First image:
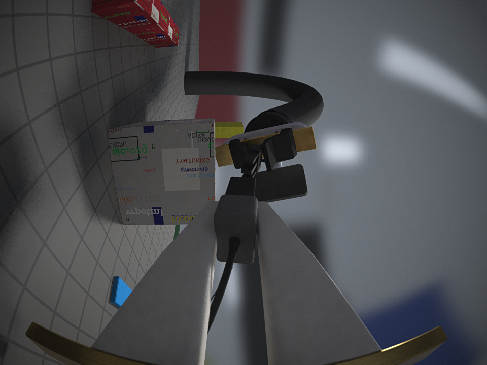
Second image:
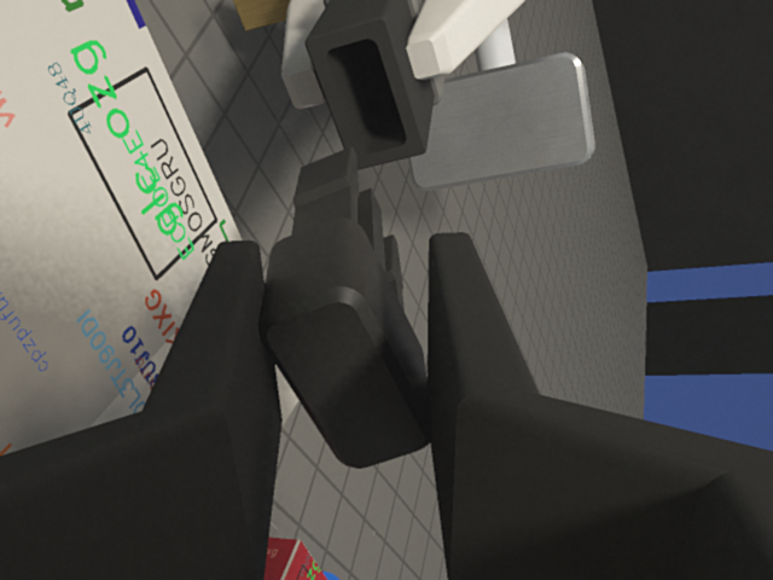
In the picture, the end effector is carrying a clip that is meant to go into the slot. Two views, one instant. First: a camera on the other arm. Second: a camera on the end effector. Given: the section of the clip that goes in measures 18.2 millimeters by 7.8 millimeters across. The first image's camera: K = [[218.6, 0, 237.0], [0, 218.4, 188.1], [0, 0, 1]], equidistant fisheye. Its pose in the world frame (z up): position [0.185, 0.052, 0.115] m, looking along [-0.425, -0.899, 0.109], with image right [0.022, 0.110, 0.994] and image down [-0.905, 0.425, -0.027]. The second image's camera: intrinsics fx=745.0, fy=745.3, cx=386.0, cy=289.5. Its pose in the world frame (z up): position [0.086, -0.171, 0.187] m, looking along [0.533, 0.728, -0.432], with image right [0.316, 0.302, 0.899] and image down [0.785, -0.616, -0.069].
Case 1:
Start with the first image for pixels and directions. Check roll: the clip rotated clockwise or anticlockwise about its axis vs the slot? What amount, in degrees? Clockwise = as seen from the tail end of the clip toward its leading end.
anticlockwise, 5°
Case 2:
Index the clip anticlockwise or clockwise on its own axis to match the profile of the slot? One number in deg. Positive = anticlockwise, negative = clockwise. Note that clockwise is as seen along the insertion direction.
-5
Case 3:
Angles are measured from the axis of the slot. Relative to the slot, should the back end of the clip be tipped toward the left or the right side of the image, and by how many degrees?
Toward the left side, 9 degrees
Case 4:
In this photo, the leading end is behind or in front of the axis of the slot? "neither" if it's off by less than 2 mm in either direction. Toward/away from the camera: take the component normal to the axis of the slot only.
in front
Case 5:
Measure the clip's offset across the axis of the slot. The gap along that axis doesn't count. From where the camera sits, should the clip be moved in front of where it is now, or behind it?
behind
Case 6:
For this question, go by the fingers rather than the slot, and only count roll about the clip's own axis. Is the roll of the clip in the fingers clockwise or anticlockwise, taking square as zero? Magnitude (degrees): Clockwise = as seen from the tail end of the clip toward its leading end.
anticlockwise, 21°
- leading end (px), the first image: (246, 172)
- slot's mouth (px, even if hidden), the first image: (242, 196)
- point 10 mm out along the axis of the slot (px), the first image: (243, 189)
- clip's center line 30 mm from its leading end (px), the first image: (254, 159)
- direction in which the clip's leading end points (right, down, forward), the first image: [-0.25, 0.40, -0.88]
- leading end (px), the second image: (350, 207)
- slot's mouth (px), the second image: (367, 99)
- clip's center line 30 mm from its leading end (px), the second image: (350, 335)
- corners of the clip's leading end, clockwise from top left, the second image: (299, 167), (352, 146), (398, 243), (349, 262)
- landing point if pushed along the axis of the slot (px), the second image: (375, 121)
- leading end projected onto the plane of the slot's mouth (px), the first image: (242, 190)
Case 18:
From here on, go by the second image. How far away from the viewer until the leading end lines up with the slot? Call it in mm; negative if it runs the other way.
-3.3
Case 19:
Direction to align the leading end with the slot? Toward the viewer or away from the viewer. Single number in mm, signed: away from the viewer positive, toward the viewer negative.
-3.3
